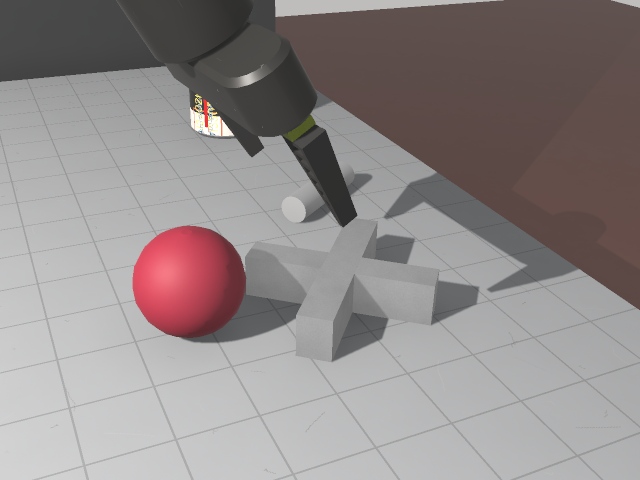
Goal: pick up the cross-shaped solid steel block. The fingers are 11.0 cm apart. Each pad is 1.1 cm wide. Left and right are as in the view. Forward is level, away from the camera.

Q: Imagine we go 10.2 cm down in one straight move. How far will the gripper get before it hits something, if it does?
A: About 6.5 cm
